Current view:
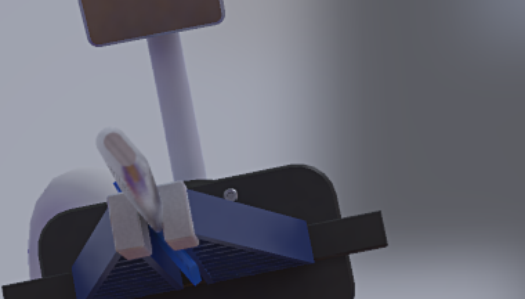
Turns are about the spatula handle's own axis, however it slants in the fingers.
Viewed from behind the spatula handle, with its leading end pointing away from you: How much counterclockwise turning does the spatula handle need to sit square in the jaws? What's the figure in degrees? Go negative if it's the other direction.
+30.4
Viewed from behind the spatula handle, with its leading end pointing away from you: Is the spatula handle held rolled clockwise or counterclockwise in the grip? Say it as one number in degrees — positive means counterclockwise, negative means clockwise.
-30.4
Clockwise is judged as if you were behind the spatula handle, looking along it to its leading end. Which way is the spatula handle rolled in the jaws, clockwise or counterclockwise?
Clockwise
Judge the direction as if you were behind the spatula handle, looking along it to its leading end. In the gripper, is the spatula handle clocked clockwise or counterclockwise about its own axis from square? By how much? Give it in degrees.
30.4° clockwise
